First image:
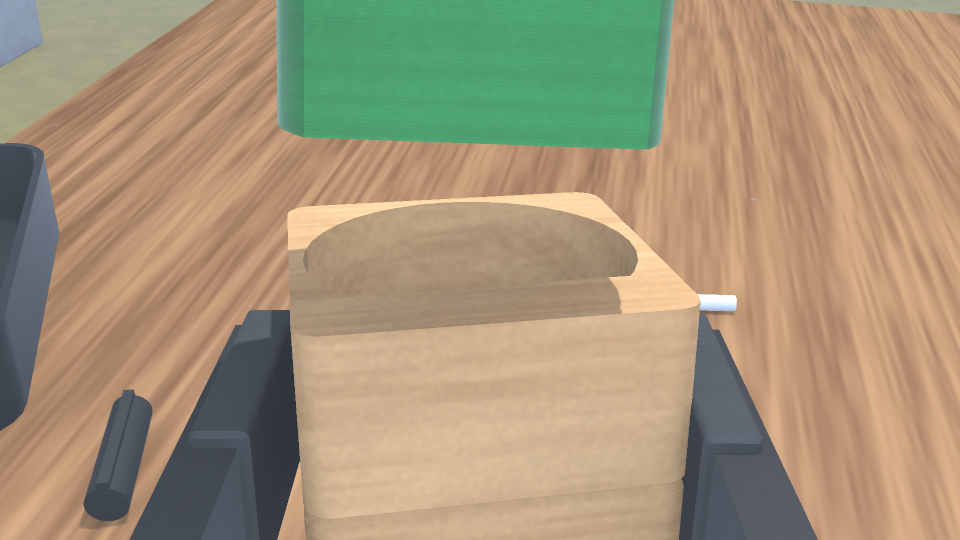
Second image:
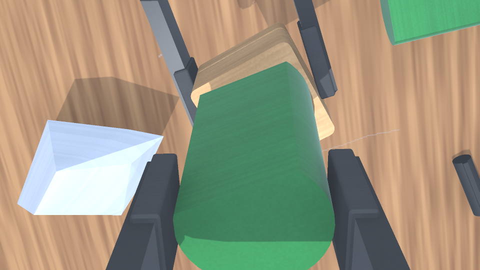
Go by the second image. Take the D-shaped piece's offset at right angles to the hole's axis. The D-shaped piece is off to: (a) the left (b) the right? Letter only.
a
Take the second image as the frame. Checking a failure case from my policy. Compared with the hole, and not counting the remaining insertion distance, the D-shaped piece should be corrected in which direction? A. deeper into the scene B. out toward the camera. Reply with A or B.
A
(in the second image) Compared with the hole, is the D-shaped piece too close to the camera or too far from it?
Too close
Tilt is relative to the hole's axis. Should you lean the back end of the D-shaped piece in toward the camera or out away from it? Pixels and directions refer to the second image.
toward
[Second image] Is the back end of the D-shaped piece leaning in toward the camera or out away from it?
away
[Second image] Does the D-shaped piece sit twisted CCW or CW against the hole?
It sits twisted 6° CW.
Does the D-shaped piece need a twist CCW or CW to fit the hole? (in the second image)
It needs a 6° twist CCW.
